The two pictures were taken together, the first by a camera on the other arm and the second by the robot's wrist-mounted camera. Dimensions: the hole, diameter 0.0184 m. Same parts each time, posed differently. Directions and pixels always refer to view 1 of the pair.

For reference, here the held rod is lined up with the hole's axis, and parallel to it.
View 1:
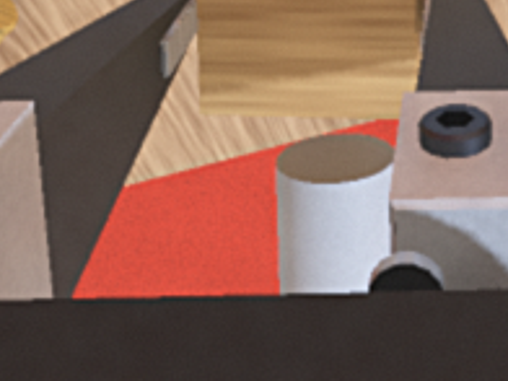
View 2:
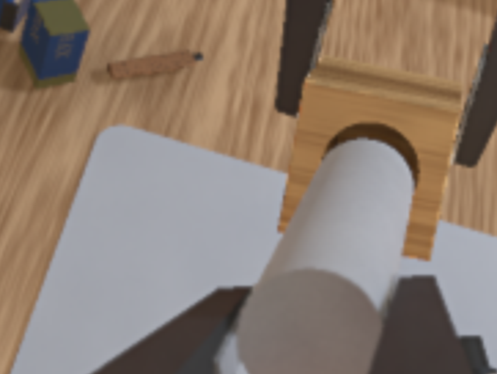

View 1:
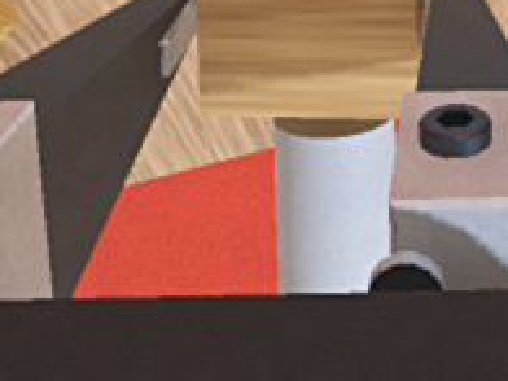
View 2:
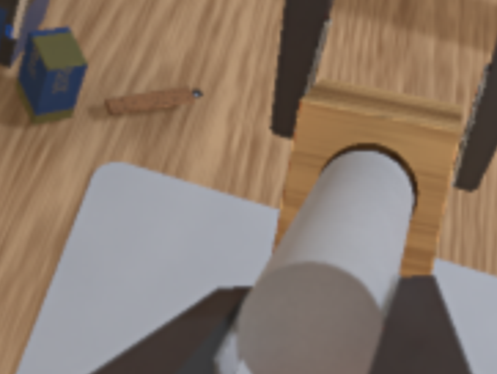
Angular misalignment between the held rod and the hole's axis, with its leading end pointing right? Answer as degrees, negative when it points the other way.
0
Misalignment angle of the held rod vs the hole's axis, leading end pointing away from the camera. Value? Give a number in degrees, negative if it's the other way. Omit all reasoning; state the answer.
0
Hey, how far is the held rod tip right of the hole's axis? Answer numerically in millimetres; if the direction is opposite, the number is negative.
-0.2

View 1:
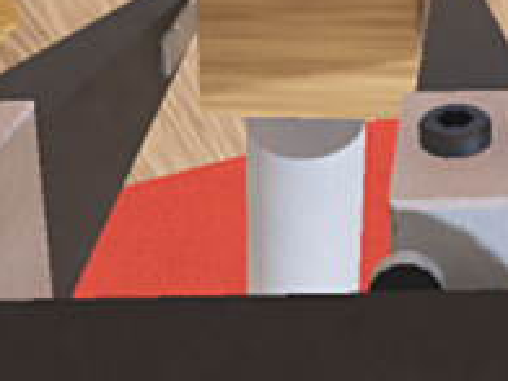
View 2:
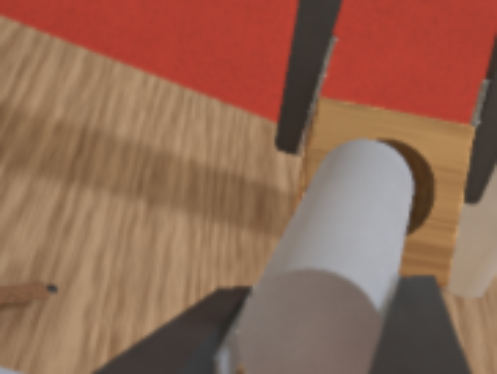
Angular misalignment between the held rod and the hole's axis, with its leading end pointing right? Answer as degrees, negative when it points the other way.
2
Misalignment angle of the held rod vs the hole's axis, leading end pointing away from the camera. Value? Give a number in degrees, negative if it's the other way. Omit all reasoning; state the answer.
-21
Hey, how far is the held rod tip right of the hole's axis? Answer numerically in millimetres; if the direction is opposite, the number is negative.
-4.1

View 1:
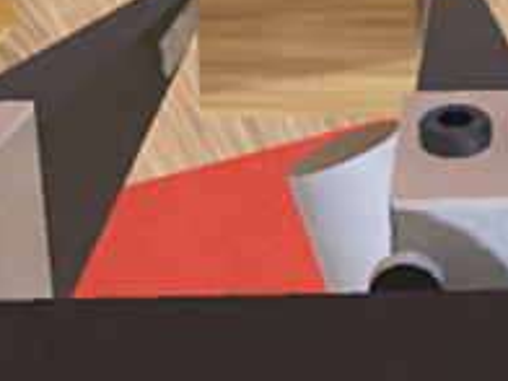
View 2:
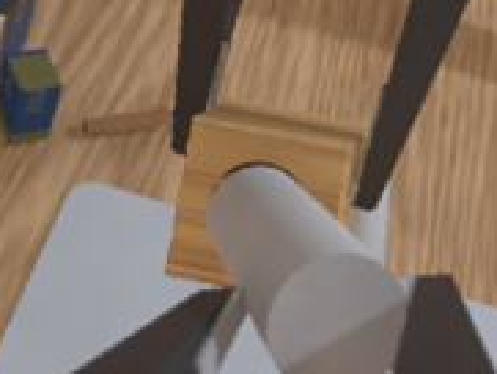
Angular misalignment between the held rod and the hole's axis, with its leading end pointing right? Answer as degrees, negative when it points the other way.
-18
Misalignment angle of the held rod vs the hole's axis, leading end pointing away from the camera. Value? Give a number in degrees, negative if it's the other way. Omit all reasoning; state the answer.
10
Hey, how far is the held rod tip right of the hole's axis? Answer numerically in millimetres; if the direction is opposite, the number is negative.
1.1

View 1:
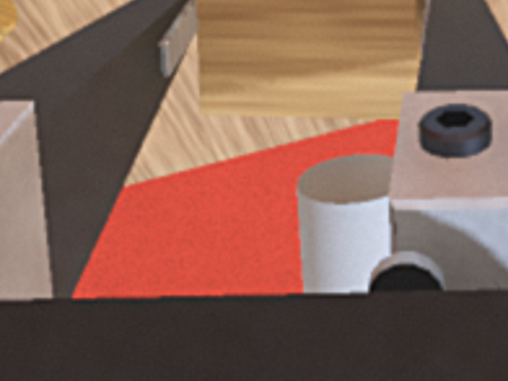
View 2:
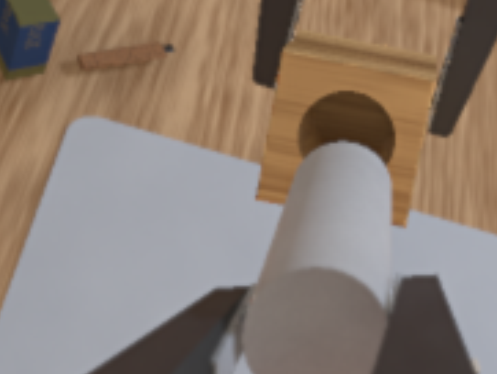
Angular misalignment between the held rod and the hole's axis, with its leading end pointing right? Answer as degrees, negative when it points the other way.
-2
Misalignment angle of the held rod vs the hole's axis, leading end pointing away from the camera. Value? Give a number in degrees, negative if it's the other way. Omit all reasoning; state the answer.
1
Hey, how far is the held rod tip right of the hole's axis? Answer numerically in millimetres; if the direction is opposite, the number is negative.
2.6
